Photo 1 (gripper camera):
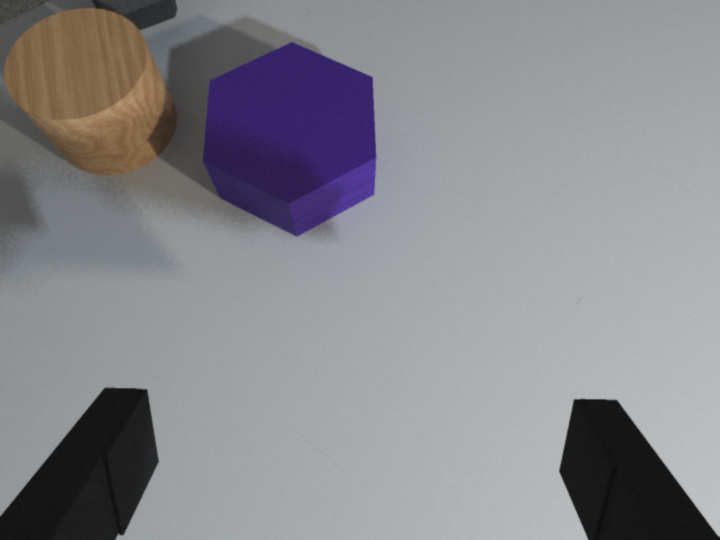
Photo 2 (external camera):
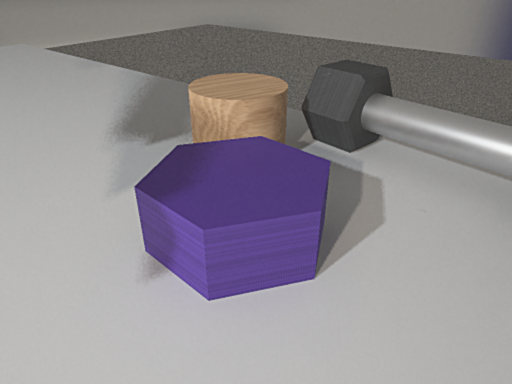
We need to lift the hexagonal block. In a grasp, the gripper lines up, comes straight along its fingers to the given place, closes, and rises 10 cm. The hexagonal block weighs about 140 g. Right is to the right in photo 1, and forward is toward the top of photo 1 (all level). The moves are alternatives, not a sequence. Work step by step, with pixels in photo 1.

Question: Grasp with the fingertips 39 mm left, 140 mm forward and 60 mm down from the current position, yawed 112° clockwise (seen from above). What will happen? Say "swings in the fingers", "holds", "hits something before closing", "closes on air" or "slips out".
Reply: Open fingertips: [213, 211] and [321, 32]
Their height above the table: 32 mm
Way in: clear.
The fingers overlap it by 12 mm from their tips.
Width at the pads: 74 mm
Once gripped, the pads press on it head-on.
Weight: about 140 g
Center of mass: [294, 139]
The pads can hold that.
Answer: holds

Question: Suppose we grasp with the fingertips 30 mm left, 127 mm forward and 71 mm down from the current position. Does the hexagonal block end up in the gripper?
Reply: Open fingertips: [177, 154] and [407, 159]
Their height above the table: 20 mm
Way in: clear.
The fingers overlap it by 29 mm from their tips.
Width at the pads: 74 mm
Once gripped, the pads press on it head-on.
Weight: about 140 g
Center of mass: [294, 139]
The pads can hold that.
Answer: Yes.

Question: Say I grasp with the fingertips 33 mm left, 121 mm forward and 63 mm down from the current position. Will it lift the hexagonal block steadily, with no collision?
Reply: Open fingertips: [163, 155] and [402, 160]
Their height above the table: 28 mm
Way in: clear.
The fingers overlap it by 18 mm from their tips.
Width at the pads: 74 mm
Once gripped, the pads press on it head-on.
Weight: about 140 g
Center of mass: [294, 139]
The pads can hold that.
Answer: Yes.

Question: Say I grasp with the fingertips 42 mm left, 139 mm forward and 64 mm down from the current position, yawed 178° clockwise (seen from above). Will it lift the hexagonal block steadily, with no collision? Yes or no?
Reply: Open fingertips: [150, 124] and [382, 122]
Their height above the table: 28 mm
Way in: a finger hits the wooden cylinder at [123, 40].
Answer: No
